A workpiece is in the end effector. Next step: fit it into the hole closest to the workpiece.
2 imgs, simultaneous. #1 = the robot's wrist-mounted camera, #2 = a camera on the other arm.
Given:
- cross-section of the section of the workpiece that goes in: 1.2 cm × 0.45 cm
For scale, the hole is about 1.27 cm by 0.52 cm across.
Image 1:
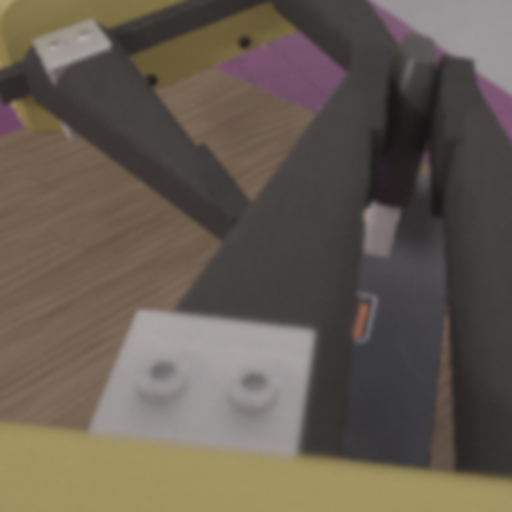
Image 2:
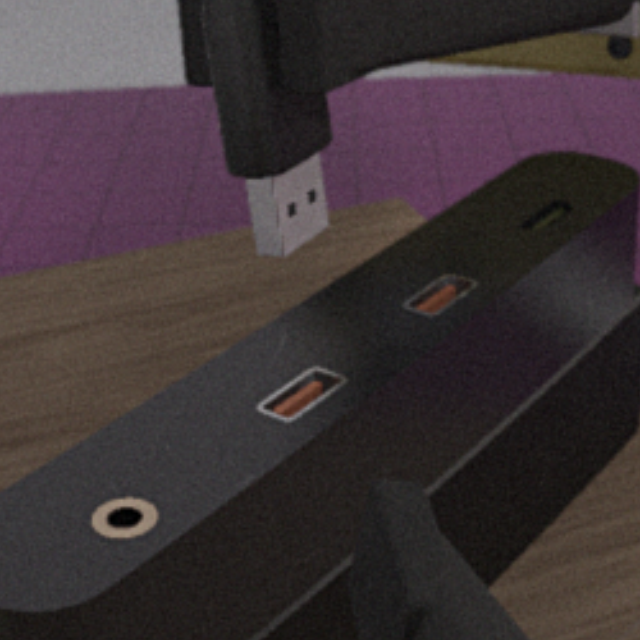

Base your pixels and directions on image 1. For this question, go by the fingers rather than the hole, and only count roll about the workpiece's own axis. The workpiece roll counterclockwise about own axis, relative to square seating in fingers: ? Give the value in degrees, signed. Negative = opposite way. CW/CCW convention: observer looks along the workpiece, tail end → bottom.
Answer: 0
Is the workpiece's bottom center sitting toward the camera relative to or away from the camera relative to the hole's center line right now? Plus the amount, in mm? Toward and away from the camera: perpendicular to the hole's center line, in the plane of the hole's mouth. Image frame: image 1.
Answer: Toward, 4.2 mm
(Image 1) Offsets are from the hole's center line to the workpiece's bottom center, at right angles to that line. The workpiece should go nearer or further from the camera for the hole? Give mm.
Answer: Further, 4.2 mm.
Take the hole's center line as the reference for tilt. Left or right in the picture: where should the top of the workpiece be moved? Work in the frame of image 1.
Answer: Left
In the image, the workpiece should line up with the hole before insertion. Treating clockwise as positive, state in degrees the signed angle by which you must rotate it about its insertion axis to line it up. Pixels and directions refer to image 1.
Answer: +7°
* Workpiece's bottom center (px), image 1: (377, 236)
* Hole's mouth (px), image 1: (356, 316)
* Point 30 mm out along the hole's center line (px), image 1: (366, 183)
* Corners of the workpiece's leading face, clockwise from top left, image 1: (367, 215), (390, 219), (388, 258), (364, 254)
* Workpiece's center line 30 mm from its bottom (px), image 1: (409, 96)
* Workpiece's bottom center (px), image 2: (293, 240)
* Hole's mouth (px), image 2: (302, 393)
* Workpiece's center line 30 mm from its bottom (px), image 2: (261, 28)
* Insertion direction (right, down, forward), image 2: [0.09, 0.89, 0.44]
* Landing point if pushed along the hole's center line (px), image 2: (300, 375)
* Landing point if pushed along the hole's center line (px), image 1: (370, 331)
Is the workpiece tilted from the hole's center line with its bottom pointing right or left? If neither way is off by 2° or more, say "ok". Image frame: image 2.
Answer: Right
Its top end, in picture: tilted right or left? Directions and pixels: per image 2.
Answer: left
